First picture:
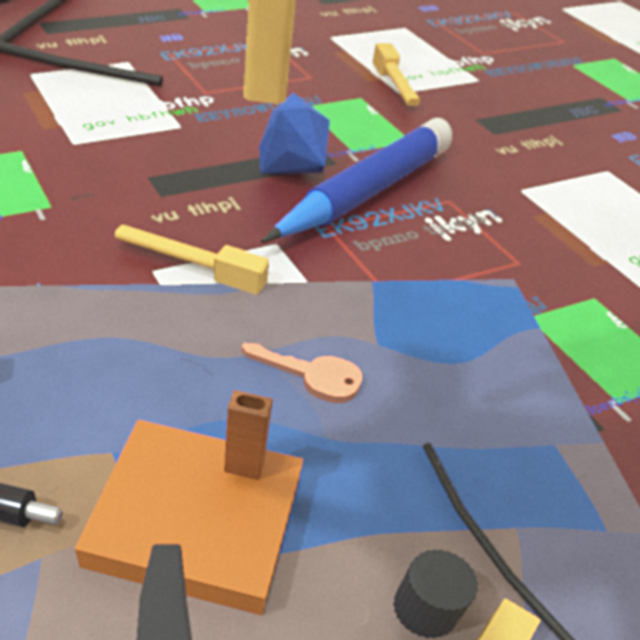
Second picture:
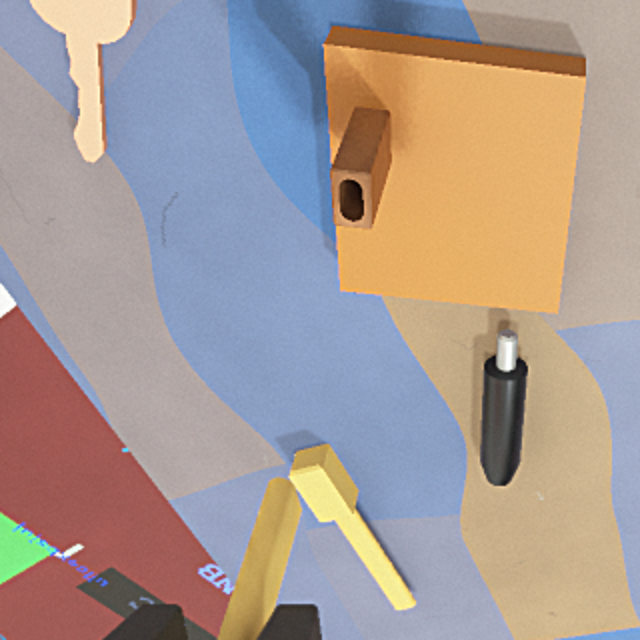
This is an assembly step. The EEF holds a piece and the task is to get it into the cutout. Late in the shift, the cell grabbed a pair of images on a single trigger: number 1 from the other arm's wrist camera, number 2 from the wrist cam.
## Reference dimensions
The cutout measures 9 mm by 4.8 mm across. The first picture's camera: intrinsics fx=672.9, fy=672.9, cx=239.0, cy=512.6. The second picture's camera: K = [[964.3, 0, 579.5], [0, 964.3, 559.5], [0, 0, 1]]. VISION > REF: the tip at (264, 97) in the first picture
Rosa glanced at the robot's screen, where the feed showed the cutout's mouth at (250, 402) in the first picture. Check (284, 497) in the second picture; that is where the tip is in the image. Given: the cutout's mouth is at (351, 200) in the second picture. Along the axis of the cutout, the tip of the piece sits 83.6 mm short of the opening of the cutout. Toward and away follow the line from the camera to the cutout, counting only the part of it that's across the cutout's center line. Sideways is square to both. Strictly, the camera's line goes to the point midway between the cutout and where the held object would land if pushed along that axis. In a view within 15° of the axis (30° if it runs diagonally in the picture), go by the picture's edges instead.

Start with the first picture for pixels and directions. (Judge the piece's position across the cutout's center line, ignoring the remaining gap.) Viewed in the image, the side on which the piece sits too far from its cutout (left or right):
Left

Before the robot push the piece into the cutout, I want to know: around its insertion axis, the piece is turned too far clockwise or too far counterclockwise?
Too far counterclockwise

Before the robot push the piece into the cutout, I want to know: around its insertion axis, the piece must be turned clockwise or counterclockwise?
Clockwise

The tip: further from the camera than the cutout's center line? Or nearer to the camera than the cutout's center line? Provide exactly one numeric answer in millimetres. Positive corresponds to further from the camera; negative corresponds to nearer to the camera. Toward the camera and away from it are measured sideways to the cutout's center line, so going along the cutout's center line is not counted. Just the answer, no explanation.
-3.2

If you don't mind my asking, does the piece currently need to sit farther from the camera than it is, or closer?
farther
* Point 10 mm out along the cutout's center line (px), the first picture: (253, 376)
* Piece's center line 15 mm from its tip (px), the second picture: (261, 575)
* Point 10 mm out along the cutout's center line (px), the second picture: (343, 225)
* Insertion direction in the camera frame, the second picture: [0.00, -0.73, 0.68]
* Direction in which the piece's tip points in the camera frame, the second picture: [0.00, -0.73, 0.68]
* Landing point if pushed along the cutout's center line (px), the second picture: (370, 214)
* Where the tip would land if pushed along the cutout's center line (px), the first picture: (239, 409)

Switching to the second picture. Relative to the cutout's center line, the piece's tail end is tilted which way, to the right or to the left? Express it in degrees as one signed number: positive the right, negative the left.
0
